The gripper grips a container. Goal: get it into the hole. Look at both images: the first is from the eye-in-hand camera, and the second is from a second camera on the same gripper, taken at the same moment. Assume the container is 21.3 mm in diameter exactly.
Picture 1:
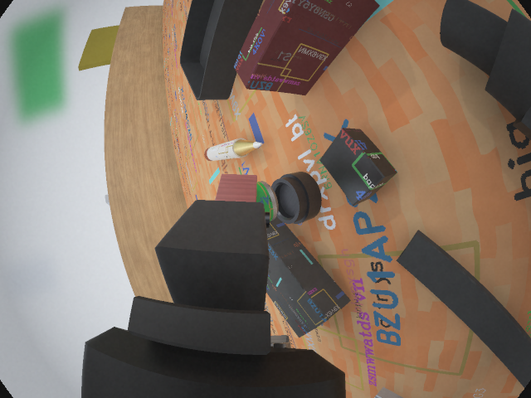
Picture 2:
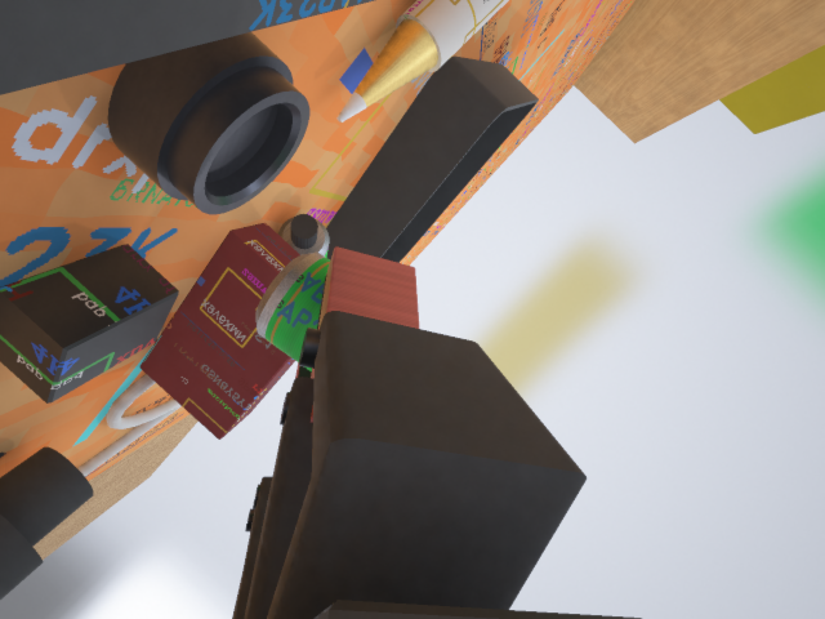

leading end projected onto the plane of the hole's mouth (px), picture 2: [211, 222]
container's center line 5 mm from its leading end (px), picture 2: [301, 301]
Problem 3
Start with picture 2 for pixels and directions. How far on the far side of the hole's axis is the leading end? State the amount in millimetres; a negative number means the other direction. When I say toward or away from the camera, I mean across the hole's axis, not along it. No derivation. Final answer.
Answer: 6.8
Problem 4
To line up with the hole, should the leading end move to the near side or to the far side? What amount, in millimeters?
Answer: near side, 6.8 mm
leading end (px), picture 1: [269, 199]
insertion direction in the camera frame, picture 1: [0.83, -0.22, 0.52]
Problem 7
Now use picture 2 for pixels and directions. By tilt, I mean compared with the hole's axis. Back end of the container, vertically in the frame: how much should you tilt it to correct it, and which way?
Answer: 8°, down
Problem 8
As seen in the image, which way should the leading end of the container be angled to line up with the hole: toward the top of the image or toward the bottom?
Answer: top
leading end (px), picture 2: [282, 288]
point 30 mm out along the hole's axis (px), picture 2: [365, 259]
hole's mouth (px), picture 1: [283, 201]
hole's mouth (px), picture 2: [255, 156]
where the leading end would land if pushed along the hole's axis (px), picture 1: [298, 191]
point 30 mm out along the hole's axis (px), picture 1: [243, 213]
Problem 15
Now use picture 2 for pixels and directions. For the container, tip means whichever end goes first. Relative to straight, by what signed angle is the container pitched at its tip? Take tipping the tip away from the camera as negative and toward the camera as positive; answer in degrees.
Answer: -4°
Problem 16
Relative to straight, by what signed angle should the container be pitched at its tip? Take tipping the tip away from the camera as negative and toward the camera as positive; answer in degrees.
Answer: +4°
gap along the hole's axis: 20.6 mm
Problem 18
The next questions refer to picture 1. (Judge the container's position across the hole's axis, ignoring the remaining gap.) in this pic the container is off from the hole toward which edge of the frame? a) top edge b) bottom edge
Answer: a
